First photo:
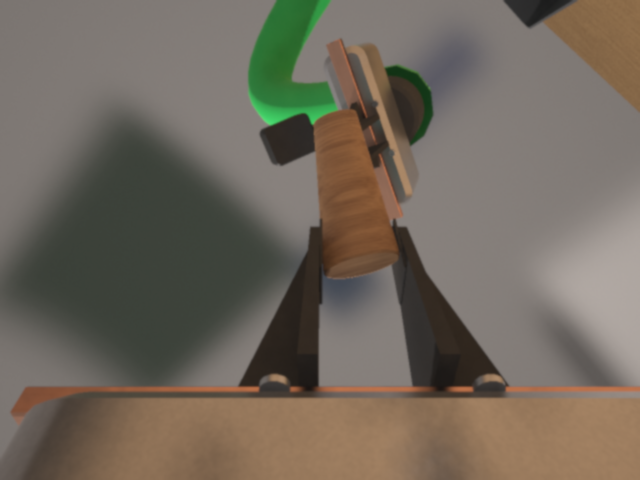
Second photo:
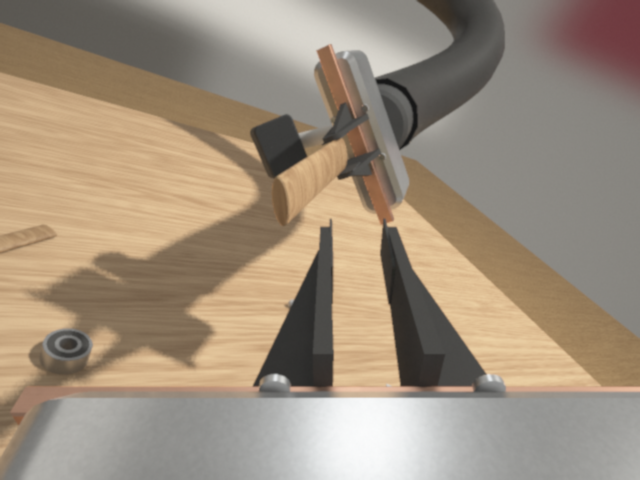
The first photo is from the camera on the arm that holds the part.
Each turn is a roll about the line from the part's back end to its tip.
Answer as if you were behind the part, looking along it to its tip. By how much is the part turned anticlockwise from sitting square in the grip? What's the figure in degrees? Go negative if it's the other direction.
16.5
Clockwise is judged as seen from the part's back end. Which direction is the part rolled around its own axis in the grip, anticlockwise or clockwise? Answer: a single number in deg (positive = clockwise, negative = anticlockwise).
-16.5
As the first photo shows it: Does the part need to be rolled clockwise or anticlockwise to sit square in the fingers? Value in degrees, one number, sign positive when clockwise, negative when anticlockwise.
16.5
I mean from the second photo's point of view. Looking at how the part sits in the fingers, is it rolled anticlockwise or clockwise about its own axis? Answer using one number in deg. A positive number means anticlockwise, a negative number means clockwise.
-16.5
